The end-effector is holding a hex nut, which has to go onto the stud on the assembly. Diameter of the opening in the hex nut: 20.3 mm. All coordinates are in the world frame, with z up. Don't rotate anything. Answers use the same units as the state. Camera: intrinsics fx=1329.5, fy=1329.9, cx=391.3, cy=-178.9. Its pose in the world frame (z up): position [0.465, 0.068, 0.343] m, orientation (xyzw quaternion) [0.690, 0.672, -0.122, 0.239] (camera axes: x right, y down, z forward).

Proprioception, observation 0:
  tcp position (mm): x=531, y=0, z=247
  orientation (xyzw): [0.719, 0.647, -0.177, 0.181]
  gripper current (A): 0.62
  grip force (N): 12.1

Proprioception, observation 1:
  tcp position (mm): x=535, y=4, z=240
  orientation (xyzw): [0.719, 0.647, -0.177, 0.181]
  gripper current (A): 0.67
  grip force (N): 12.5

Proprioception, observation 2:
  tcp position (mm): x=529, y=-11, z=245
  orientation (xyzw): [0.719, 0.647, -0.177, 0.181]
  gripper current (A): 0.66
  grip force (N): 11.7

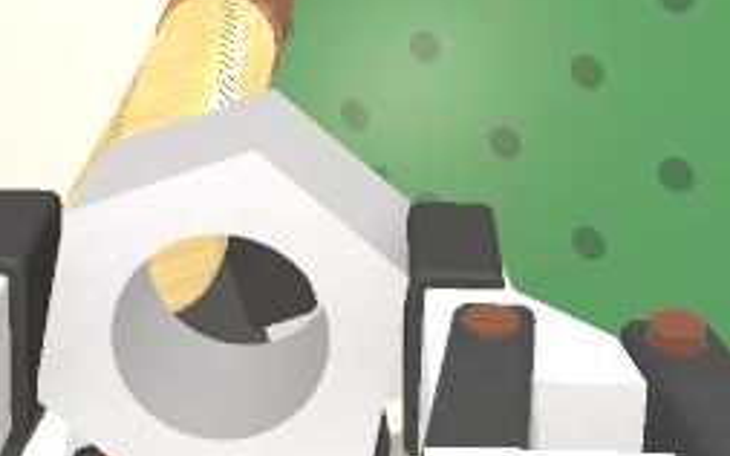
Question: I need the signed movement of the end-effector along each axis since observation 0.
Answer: x=-2, y=-11, z=-2
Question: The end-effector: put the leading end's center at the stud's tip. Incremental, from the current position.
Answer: x=4, y=-18, z=-4
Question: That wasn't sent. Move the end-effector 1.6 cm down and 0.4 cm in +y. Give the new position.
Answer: x=529, y=-7, z=229
